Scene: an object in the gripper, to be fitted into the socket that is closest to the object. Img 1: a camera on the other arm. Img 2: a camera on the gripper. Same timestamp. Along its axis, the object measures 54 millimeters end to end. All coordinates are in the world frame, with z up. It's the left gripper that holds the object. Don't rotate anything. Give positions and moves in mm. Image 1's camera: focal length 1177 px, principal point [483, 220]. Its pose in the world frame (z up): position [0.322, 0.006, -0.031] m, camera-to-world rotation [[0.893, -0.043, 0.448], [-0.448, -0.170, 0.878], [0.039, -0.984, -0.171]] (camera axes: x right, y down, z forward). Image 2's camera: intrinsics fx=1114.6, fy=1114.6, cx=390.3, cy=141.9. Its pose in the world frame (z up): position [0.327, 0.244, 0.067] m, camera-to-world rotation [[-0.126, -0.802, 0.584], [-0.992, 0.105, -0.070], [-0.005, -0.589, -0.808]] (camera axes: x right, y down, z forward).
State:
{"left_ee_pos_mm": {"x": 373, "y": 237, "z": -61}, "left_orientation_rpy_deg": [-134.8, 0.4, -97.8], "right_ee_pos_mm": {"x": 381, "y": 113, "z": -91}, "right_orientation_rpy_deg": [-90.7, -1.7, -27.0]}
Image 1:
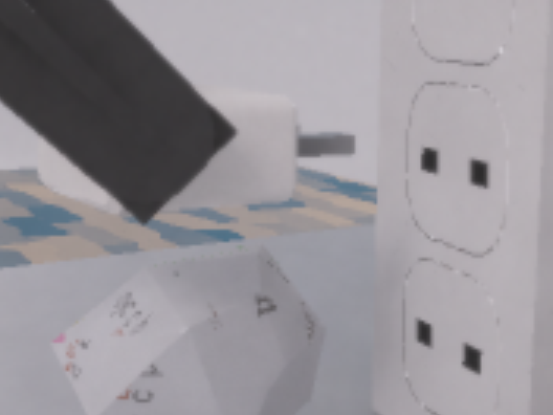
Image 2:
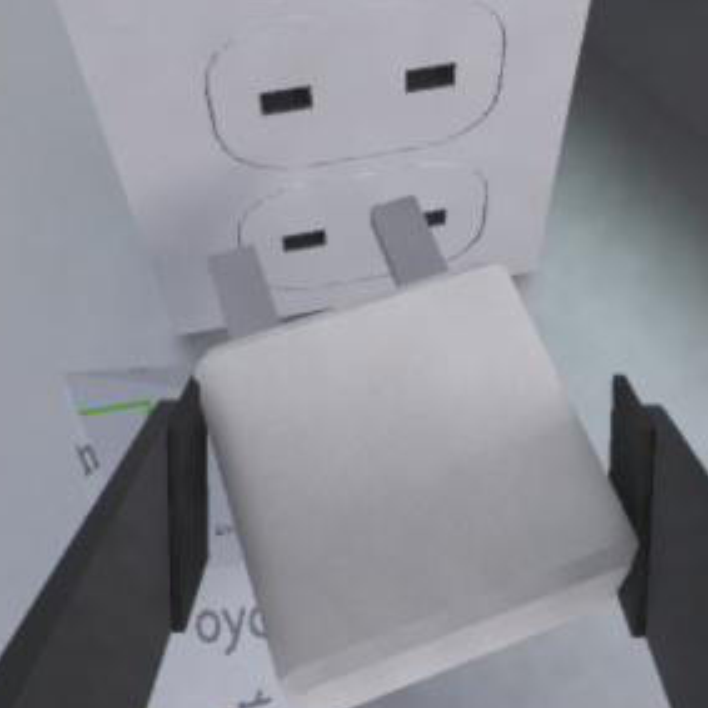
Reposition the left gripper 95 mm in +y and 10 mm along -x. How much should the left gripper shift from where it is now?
{"x": -10, "y": 95, "z": 0}
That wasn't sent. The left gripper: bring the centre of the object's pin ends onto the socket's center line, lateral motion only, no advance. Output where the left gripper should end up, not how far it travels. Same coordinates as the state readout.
{"x": 374, "y": 226, "z": -67}
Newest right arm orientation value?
[-90.7, -1.7, -27.0]
